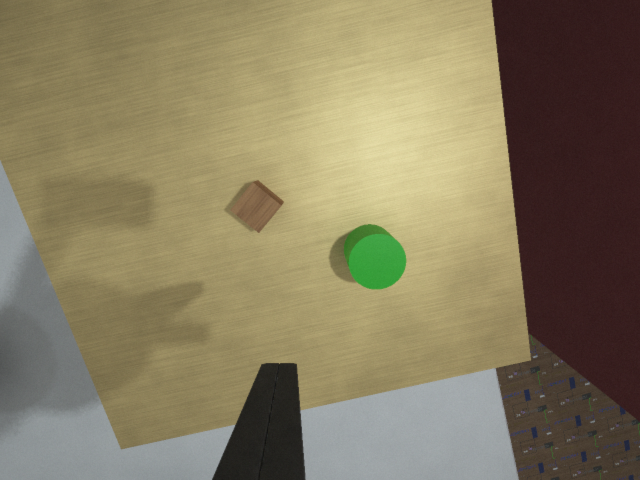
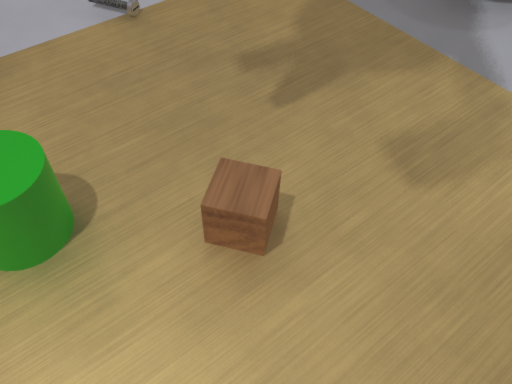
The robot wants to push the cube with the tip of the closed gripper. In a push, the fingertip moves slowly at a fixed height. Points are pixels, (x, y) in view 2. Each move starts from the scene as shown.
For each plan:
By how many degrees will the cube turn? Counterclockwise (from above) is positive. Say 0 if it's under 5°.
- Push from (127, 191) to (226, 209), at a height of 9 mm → 0
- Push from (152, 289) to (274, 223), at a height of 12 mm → 39
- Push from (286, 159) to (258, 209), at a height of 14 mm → -37
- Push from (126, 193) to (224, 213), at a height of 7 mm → 0
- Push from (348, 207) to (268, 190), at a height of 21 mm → 17
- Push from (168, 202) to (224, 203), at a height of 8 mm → -20
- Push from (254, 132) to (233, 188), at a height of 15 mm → 24
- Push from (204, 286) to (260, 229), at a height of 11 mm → 35
